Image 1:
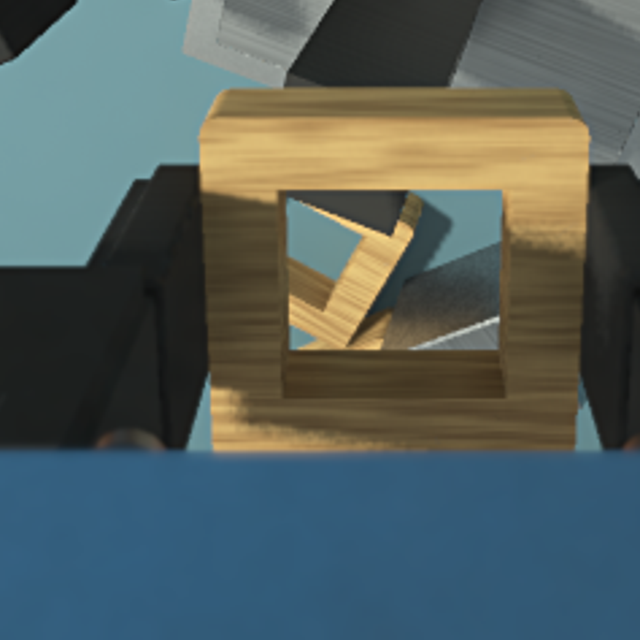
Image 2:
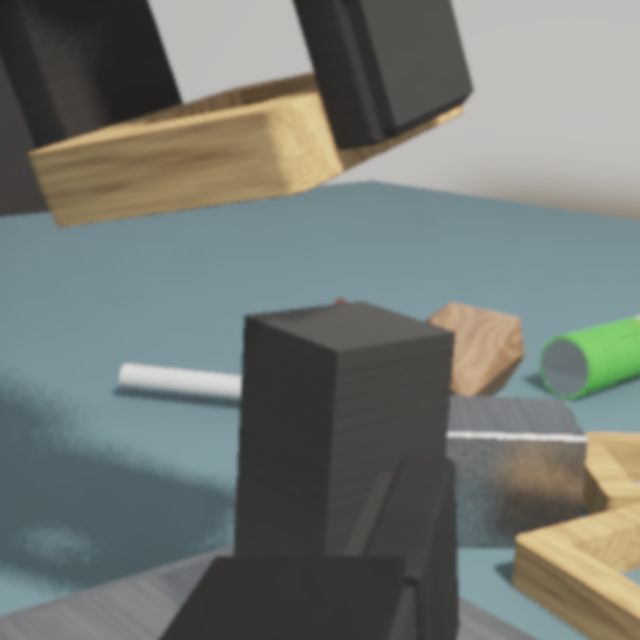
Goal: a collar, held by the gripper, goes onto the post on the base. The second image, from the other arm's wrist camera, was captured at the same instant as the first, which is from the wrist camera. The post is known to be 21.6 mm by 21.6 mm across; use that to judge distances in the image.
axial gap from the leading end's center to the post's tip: 21.2 mm
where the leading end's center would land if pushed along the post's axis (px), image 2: (265, 309)
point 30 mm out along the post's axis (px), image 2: (364, 116)
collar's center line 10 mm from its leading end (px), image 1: (394, 295)
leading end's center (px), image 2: (272, 167)
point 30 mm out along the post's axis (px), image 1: (268, 301)
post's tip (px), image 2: (351, 323)
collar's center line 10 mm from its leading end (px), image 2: (250, 99)

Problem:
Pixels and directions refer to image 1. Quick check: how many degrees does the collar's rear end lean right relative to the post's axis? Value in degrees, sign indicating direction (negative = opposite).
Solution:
8.5

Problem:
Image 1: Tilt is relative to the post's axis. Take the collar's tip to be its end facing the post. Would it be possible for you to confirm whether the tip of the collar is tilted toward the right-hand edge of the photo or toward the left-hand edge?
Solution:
It is tilted toward the left-hand edge.
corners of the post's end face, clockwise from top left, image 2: (243, 314), (362, 300), (456, 331), (337, 351)
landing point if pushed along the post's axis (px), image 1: (431, 155)

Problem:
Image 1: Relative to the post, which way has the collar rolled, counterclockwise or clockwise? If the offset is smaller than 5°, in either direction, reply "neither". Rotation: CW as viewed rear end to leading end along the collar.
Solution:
counterclockwise

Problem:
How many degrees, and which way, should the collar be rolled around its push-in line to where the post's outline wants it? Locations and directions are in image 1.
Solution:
16.7° clockwise.

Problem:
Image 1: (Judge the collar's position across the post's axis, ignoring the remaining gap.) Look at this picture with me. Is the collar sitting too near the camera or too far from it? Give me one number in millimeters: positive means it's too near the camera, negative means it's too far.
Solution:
+7.1 mm
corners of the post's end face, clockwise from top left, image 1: (286, 72), (430, 126), (391, 237), (258, 185)
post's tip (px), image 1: (340, 157)
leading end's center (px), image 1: (394, 254)

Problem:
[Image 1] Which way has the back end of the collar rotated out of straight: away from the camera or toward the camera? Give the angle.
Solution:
Toward the camera, 18.1°

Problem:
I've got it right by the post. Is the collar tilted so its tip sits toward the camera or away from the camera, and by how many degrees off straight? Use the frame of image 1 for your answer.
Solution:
Tip away from the camera, 18.1°
